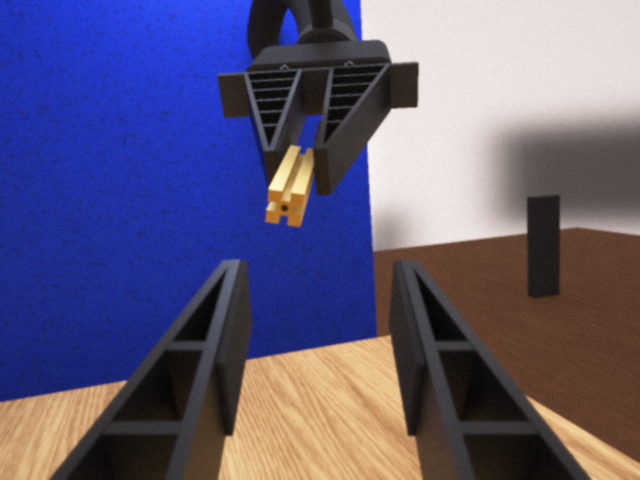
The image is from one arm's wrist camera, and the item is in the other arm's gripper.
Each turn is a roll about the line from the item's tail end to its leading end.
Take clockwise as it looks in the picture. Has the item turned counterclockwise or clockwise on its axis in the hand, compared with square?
Clockwise
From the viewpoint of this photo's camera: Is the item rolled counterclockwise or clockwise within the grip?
Clockwise
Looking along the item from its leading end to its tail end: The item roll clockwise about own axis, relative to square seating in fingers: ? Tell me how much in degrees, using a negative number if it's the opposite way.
+12
